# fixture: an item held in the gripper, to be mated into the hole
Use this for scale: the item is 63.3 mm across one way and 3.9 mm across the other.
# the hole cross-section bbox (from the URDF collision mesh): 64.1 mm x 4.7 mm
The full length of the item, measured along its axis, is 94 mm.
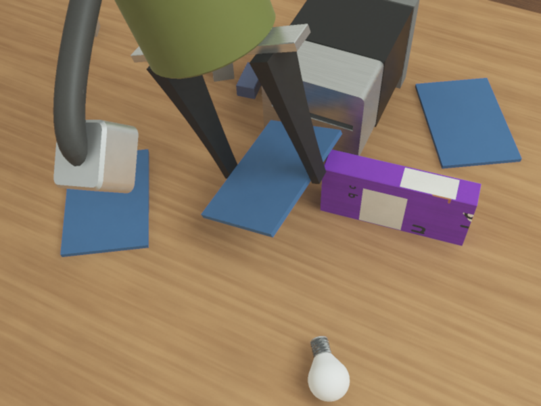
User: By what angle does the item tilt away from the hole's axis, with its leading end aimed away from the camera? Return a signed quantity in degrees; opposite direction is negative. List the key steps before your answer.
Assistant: Leading end at (305, 126)
50 mm back along its center line: (269, 176)
If it were straight, that would be at (276, 175)
The difference has a component of 5.7 px farther from the camera
At about 0.83 px/mm, that's 5.7 / 0.83 = 6.9 mm
Its back end leans asin(6.9 / 50) = 8° that way, so its leading end points closer to the camera
=> -8

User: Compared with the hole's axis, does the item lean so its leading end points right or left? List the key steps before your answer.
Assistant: Leading end at (305, 126)
50 mm back along its center line: (269, 176)
If it were straight, that would be at (276, 175)
The difference has a component of 5.3 px left
At about 1.45 px/mm, that's 5.3 / 1.45 = 3.7 mm
Its back end leans asin(3.7 / 50) = 4° that way, so its leading end points right
=> right

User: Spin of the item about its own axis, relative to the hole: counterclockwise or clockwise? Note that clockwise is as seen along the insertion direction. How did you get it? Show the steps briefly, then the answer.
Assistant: Across its leading end, its midline runs from (271, 121) to (341, 131)
Matched to the hole, that would run from (268, 110) to (344, 142)
So it's rolled about 21° counterclockwise
=> counterclockwise

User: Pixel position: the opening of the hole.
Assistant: (311, 115)

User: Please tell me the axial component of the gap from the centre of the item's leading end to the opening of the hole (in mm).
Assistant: 11.9 mm

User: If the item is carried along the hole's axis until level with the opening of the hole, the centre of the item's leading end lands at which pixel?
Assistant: (311, 115)
